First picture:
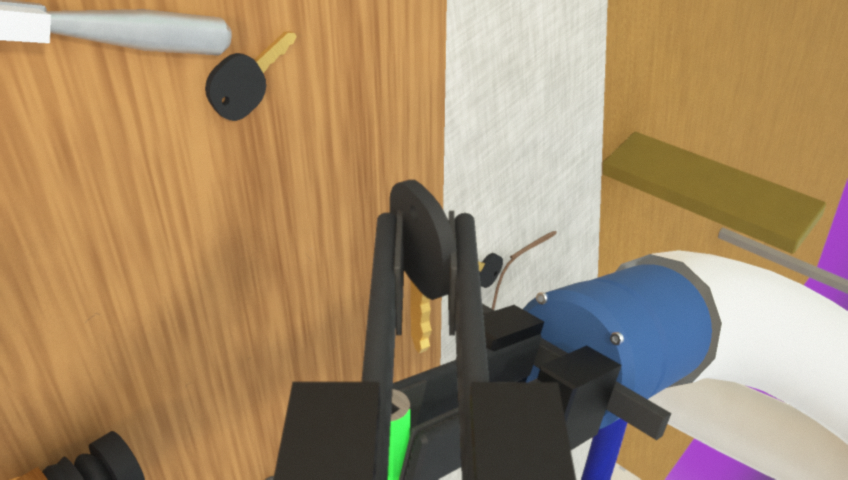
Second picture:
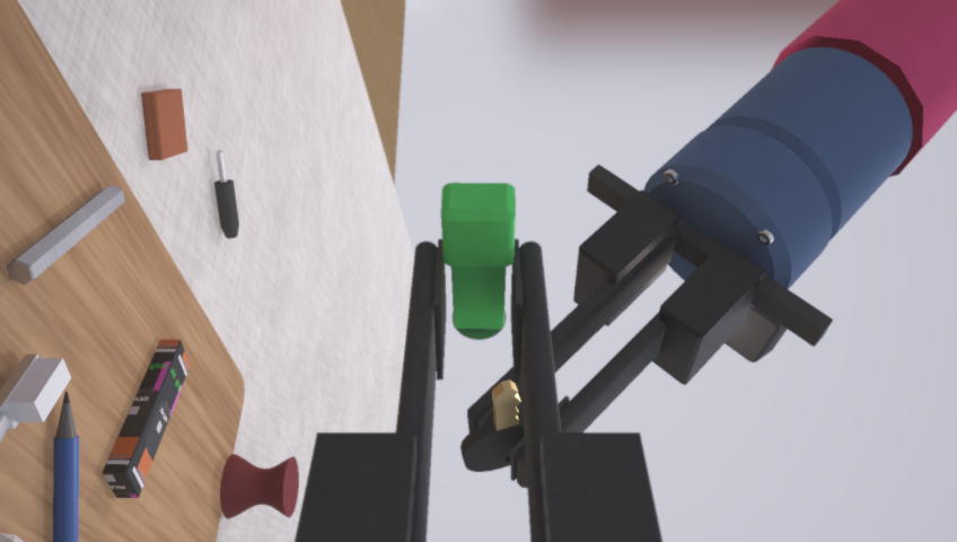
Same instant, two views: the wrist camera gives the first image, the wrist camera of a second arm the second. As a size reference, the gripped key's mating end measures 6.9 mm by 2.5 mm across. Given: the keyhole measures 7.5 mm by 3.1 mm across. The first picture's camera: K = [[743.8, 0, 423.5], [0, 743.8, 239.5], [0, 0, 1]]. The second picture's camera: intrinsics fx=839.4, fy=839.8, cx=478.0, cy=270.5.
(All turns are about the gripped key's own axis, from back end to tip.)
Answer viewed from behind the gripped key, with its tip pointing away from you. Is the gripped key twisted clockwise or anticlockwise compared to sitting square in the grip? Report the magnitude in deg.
anticlockwise, 29°
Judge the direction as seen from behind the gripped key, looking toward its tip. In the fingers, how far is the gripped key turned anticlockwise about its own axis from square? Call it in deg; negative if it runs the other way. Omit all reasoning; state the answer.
29
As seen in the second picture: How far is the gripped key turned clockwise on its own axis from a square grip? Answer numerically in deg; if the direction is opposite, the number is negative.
29
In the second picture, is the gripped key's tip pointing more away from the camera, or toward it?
toward
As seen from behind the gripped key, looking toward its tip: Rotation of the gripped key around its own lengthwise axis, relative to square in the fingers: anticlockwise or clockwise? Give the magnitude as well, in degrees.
anticlockwise, 29°
